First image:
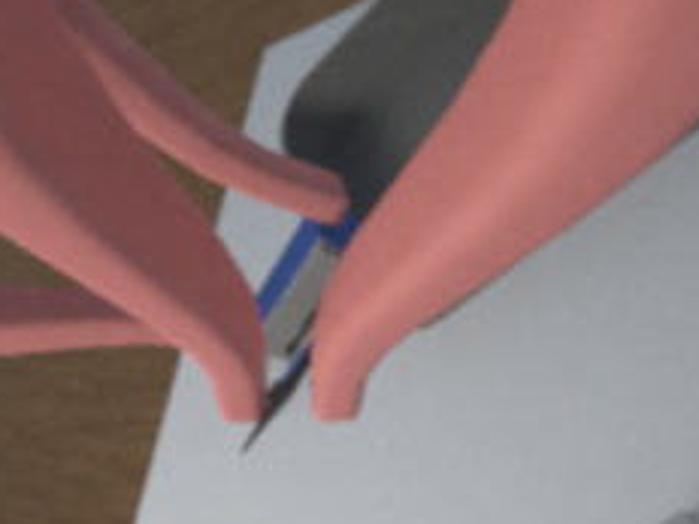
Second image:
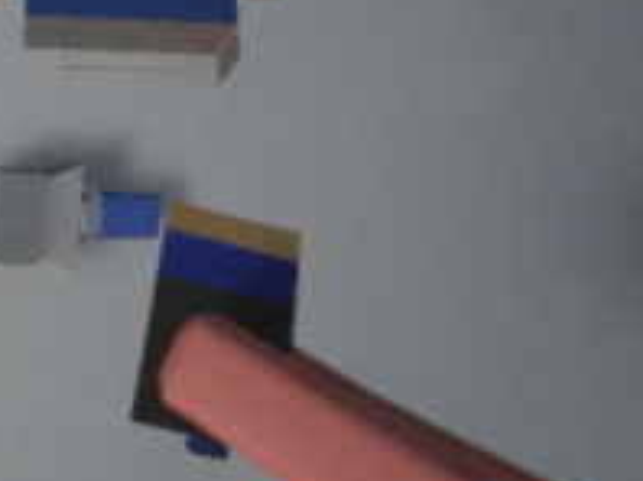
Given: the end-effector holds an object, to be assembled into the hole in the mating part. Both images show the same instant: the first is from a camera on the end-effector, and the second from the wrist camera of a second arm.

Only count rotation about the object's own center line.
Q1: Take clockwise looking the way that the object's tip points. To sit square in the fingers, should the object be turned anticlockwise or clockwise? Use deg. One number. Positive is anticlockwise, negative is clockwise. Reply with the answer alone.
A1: 30
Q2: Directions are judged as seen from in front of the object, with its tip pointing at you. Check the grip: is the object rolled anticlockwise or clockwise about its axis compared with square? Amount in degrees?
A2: anticlockwise, 30 degrees
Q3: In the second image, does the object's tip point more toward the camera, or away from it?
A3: away
